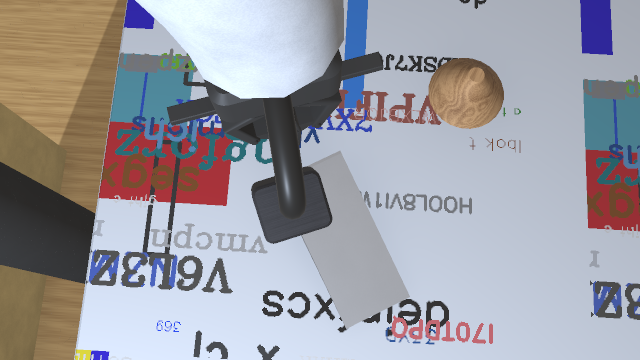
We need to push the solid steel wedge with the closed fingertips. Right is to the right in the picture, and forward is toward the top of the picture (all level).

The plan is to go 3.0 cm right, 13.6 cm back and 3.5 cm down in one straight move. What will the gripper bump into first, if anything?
The solid steel wedge
